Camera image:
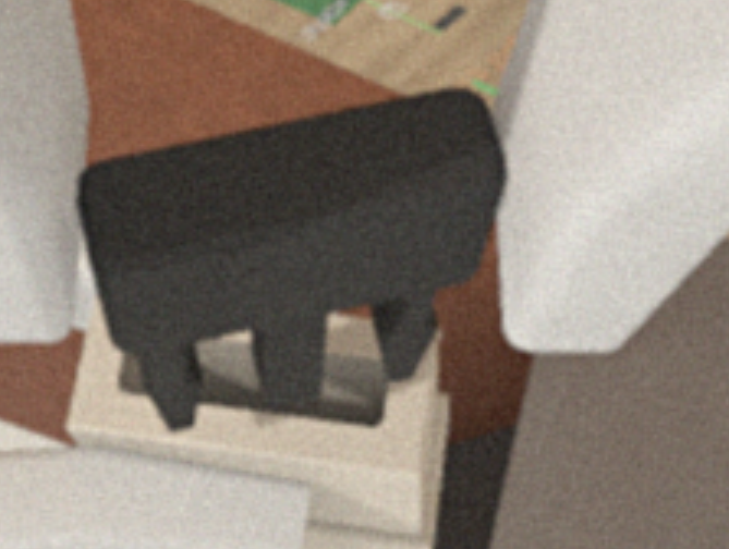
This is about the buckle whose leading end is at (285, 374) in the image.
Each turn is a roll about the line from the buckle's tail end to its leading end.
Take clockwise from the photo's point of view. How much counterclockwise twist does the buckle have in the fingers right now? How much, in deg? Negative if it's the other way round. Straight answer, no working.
13.8
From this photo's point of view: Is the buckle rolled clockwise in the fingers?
no
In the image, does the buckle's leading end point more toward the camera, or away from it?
away
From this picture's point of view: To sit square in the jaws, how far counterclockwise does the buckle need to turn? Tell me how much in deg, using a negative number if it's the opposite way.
-13.8
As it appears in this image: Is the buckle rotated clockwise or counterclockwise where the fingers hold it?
counterclockwise
